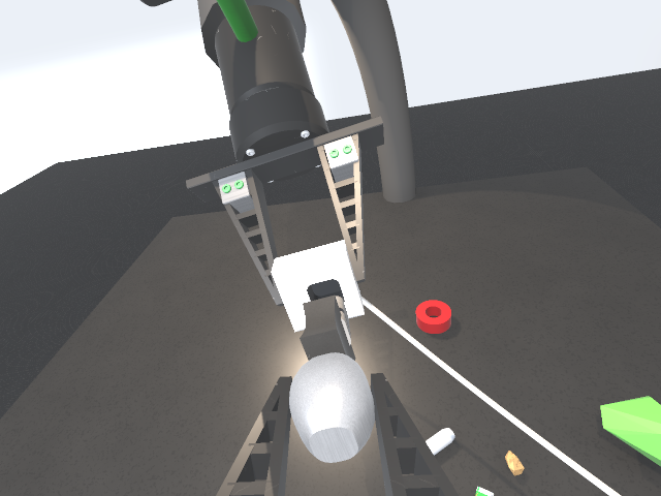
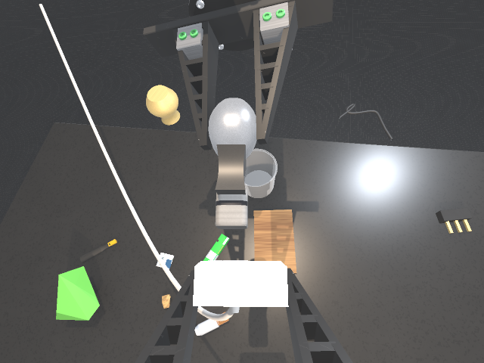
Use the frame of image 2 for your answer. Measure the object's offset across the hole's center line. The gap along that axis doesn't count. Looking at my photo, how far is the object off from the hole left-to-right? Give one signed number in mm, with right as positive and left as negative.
-2 mm
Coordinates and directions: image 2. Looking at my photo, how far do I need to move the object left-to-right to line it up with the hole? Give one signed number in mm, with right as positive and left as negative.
+2 mm
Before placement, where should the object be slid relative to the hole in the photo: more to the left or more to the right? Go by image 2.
It should be slid more to the right.
